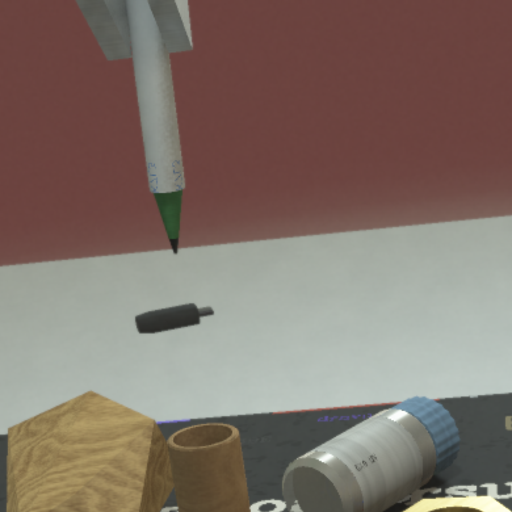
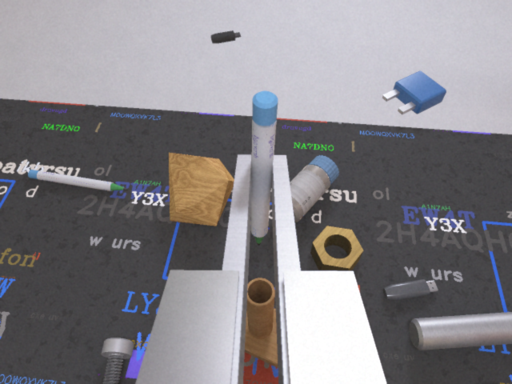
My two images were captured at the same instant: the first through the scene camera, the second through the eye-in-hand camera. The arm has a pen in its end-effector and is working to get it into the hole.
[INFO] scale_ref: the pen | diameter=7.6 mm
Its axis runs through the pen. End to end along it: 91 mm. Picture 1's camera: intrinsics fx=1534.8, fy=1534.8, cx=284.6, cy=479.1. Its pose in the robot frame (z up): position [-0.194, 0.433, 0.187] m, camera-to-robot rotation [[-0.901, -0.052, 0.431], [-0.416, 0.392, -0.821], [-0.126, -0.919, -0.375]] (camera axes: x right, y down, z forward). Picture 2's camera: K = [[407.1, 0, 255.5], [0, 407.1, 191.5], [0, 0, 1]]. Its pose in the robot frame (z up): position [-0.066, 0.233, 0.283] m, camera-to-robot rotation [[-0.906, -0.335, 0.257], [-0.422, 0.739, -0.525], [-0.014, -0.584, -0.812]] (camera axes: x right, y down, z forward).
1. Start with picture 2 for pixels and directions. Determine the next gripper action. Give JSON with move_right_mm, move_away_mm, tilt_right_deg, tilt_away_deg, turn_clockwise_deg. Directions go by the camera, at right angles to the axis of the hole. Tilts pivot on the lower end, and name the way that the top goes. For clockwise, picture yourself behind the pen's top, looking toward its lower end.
{"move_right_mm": 0.3, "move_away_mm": -7.1, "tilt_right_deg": -2, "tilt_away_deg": 0, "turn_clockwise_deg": 0}
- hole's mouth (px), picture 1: (202, 435)
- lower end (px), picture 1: (175, 253)
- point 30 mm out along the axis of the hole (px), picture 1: (182, 306)
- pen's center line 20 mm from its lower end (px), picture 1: (164, 162)
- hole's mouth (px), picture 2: (259, 291)
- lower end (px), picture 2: (258, 245)
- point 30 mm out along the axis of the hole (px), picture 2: (259, 267)
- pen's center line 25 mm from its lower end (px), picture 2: (259, 217)
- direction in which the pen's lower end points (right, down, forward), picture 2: [-0.02, 0.58, 0.81]
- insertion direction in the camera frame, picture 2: [0.01, 0.58, 0.81]
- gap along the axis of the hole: 40.0 mm
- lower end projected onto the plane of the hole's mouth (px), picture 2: (259, 279)
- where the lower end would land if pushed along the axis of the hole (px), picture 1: (202, 425)
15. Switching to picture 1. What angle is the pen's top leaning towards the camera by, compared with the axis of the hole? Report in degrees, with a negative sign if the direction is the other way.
0
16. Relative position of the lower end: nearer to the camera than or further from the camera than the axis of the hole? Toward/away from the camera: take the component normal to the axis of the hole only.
further
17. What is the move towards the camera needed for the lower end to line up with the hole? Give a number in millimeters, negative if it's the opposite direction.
7.1
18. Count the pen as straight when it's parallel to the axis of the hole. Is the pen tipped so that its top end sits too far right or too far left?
right
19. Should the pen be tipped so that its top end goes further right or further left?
left
